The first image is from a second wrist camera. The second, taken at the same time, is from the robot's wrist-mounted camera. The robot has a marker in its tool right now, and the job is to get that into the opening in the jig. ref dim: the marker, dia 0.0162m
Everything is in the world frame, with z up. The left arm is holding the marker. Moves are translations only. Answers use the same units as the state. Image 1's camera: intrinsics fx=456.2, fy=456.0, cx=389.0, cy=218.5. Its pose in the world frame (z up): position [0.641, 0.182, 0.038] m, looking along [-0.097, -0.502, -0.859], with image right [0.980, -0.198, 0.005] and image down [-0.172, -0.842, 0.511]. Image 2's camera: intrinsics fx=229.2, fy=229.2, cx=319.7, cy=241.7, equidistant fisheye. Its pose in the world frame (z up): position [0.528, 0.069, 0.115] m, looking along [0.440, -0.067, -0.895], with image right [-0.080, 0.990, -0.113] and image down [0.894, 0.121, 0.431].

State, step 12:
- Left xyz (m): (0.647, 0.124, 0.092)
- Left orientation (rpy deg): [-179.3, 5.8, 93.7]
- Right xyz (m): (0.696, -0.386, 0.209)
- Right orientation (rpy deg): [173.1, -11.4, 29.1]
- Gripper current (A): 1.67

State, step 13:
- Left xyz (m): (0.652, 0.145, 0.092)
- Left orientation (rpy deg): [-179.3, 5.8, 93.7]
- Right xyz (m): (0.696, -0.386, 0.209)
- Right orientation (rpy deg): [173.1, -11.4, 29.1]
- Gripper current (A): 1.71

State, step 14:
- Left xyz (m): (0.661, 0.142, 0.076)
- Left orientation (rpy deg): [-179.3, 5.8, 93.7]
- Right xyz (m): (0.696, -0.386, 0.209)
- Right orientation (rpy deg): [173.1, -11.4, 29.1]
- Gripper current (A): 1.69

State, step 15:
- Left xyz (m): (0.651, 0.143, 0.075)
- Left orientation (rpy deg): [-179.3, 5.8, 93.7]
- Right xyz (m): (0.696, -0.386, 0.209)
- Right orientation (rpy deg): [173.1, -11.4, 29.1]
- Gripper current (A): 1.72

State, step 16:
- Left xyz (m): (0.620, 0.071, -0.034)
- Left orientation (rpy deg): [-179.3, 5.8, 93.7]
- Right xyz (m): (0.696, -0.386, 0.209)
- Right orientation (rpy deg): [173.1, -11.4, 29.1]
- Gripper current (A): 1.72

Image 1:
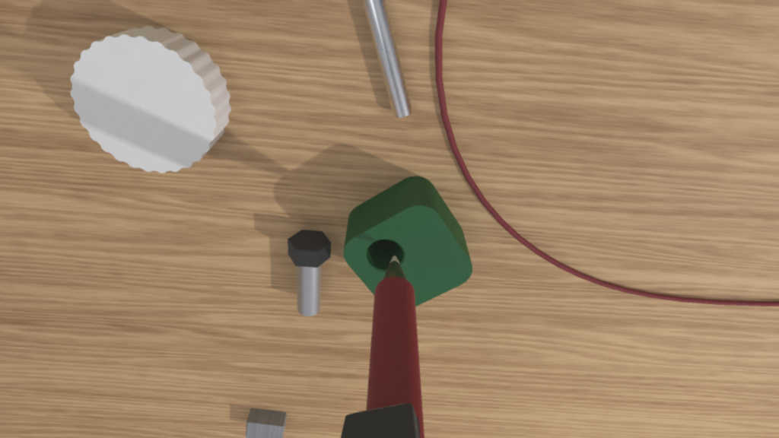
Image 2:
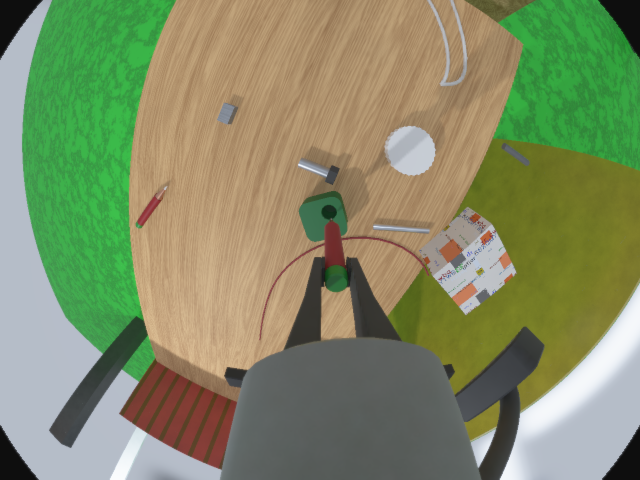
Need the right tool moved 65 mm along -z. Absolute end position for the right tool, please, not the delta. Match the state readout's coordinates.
(0.696, -0.386, 0.144)
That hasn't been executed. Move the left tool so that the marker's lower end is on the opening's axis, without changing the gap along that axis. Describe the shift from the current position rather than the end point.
(-0.005, -0.003, 0.000)
